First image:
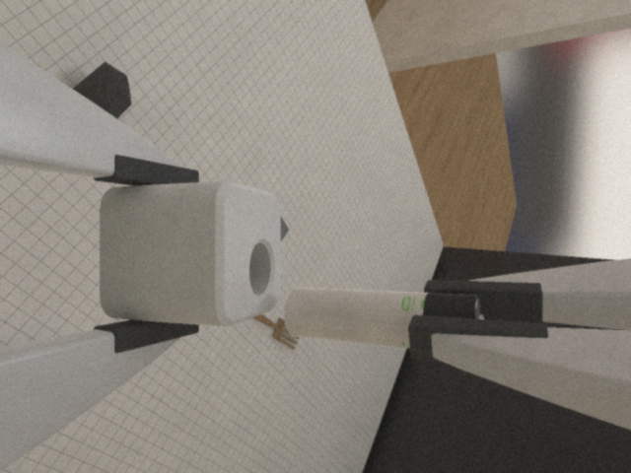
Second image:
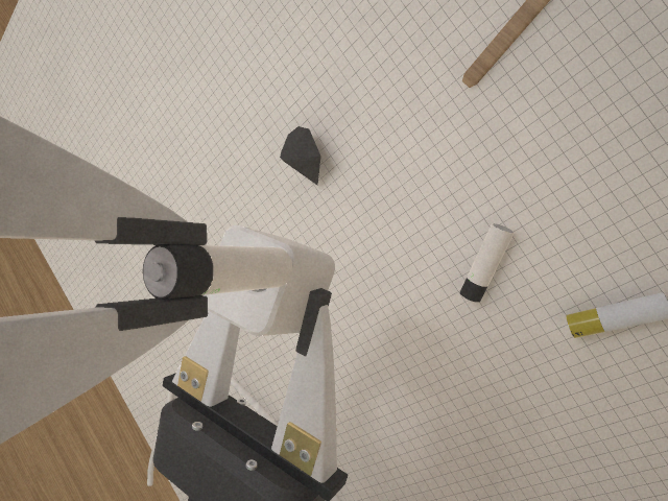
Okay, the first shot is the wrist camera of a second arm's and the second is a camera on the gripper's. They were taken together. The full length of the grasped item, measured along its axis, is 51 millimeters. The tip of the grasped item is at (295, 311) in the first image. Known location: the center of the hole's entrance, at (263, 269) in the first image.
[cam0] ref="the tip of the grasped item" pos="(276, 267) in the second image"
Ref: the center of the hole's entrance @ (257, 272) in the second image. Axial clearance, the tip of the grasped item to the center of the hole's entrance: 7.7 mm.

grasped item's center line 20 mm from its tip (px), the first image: (360, 316)
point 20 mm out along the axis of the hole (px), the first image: (330, 270)
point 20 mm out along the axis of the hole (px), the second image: (222, 267)
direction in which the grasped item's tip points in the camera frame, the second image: [0.50, 0.00, 0.87]
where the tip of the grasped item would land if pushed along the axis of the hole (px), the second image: (288, 269)
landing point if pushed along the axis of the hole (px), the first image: (271, 310)
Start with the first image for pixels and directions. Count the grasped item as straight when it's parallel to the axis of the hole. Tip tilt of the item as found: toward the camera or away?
As found, the tip is tilted 7° away from the camera.
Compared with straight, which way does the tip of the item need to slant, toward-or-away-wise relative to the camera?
Toward the camera
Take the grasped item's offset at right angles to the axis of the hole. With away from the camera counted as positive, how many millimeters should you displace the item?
-7.3 mm
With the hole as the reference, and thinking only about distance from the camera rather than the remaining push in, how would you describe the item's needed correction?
Closer to the camera
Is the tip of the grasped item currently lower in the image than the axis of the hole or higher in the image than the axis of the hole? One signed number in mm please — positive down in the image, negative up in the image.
11.9
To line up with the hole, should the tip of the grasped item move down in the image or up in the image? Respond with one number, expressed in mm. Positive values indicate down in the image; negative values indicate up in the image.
-11.9
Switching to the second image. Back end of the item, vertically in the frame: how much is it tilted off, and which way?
7°, down
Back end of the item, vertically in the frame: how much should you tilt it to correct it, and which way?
7°, up
